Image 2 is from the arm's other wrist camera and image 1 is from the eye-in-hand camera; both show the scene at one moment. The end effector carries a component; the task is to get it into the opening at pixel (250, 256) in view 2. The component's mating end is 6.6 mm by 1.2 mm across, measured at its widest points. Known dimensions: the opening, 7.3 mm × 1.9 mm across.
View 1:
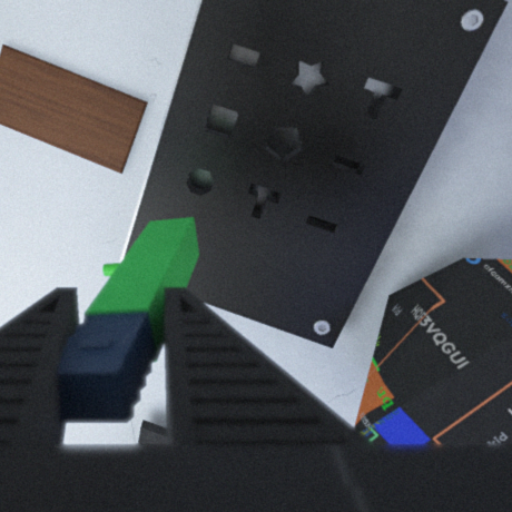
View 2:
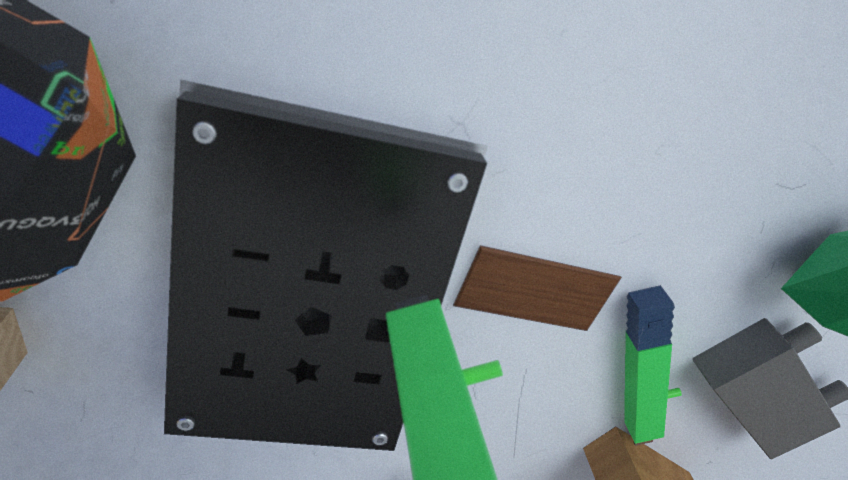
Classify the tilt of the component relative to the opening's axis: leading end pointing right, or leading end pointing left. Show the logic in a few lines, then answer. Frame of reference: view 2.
Leading end at x=411, y=300
30 mm back along its center line: x=438, y=411
If it were straight, that would be at x=431, y=414
The difference has a component of 6.9 px right
At about 6.41 px/mm, that's 6.9 / 6.41 = 1.1 mm
Its rear end leans asin(1.1 / 30) = 2° that way, so its leading end points left
=> left

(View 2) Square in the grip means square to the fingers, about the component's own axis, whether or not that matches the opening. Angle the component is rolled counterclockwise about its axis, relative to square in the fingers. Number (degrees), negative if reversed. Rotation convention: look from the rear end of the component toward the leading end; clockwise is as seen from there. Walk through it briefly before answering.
Across its leading end, its midline runs from x=395, y=305 to x=427, y=296
Square in the fingers, that would run from x=395, y=302 to x=427, y=298
So it's rolled about 9° counterclockwise
=> +9

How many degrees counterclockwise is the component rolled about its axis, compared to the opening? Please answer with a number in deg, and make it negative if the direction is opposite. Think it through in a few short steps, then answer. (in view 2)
Across its leading end, its midline runs from x=395, y=305 to x=427, y=296
Matched to the opening, that would run from x=395, y=298 to x=427, y=302
So it's rolled about 26° counterclockwise
=> +26

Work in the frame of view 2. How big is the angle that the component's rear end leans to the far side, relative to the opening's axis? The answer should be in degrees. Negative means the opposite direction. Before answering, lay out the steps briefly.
If it were straight, the component would be seen about 36° from end-on
It's seen about 35° from end-on
Its rear end leans 36 - 35 = 1° to the near side, so its leading end points to the far side
=> -1

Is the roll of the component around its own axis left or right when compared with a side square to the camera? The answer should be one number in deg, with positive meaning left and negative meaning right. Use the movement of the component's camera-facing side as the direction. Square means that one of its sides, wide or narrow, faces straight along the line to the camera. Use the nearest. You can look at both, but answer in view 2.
+1
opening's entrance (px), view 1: x=322, y=224
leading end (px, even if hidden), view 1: x=180, y=227
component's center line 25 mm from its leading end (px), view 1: x=158, y=267
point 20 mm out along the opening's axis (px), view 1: x=330, y=250
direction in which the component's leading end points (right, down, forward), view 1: [0.22, -0.38, 0.90]
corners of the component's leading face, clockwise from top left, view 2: x=395, y=302, x=426, y=294, x=427, y=298, x=396, y=307
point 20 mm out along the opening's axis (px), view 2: x=233, y=308
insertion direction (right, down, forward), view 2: [-0.12, -0.48, 0.87]
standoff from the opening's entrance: 19.1 mm
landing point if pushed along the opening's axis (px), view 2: x=403, y=253
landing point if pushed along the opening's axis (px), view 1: x=189, y=205

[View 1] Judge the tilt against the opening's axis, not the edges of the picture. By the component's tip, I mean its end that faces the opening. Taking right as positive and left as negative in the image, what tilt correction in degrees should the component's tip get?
-2°

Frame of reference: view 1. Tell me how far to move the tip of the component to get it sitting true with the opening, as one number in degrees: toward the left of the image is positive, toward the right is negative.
2°

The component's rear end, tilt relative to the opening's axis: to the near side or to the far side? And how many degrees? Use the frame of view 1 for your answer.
1° to the far side
